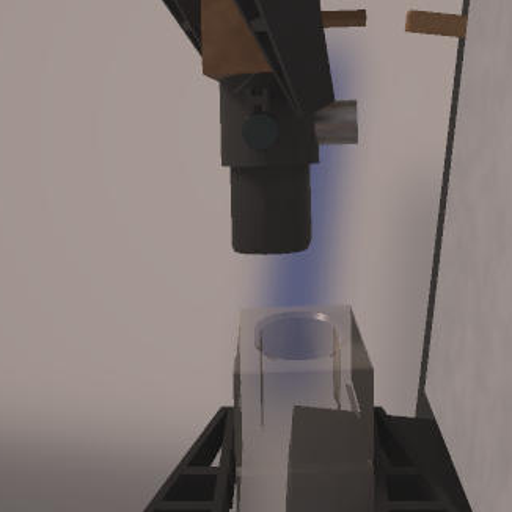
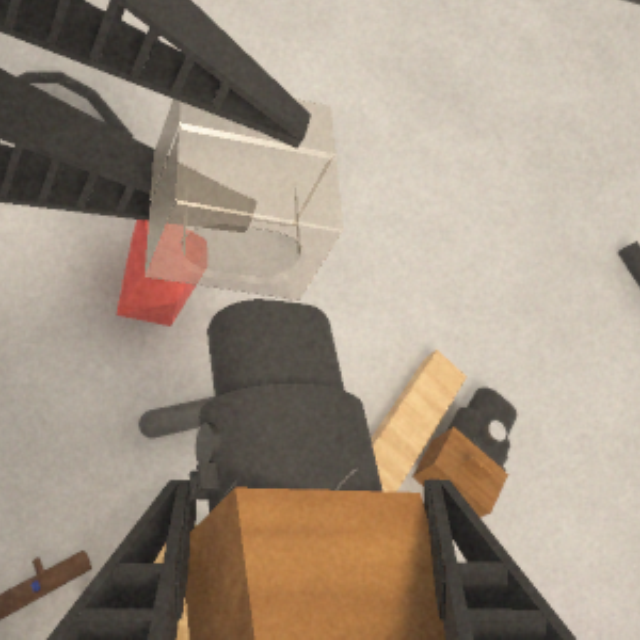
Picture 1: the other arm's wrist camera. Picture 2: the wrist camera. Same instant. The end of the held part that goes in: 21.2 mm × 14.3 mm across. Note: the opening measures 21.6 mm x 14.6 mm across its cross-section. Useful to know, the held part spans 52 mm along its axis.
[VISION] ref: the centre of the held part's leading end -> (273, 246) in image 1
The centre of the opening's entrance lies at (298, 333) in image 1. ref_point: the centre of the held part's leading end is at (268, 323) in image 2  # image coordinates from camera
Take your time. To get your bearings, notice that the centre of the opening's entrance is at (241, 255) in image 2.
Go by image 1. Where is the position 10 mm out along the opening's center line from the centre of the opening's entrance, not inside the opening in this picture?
(297, 281)
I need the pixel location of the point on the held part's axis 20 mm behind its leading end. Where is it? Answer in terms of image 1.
(270, 141)
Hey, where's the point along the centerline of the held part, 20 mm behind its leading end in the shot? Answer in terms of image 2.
(287, 439)
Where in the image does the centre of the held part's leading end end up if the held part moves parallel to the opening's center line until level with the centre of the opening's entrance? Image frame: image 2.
(265, 244)
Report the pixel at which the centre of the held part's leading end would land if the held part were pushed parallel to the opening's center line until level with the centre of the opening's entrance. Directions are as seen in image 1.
(274, 328)
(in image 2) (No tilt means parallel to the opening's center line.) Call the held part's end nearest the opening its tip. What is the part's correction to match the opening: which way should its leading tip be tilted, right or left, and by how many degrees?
Right, 7 degrees
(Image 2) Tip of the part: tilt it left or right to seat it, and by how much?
Right by 7°
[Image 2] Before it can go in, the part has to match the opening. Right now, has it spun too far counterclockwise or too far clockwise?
clockwise
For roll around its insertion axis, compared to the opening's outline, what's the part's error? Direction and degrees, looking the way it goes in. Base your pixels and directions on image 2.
Clockwise 8°
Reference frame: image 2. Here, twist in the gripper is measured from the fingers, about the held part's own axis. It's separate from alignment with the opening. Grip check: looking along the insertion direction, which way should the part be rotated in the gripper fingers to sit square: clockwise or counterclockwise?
Counterclockwise
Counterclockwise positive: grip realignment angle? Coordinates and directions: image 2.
+28°
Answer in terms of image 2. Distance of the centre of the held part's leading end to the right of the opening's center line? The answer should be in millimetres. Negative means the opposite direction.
+4.3
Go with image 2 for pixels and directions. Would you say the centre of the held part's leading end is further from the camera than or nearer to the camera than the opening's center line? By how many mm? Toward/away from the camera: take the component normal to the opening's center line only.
nearer, 3.2 mm
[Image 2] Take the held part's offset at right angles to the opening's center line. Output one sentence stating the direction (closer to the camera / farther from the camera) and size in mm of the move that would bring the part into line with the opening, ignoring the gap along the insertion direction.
Move it 3.2 mm farther from the camera.
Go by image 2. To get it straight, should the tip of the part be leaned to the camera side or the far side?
Lean it 2° to the far side.
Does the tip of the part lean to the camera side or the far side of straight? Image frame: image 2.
It leans to the camera side, by 2°.
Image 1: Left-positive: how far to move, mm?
-4.5 mm
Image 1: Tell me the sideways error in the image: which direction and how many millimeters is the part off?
Left, 4.5 mm
